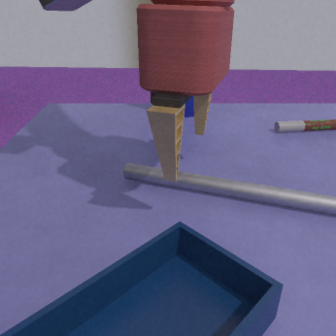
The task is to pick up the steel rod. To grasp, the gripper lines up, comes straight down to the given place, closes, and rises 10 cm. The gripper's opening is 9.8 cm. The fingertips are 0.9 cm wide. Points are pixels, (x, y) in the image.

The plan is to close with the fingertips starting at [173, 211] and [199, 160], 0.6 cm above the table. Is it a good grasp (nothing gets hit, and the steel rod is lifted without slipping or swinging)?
Yes.
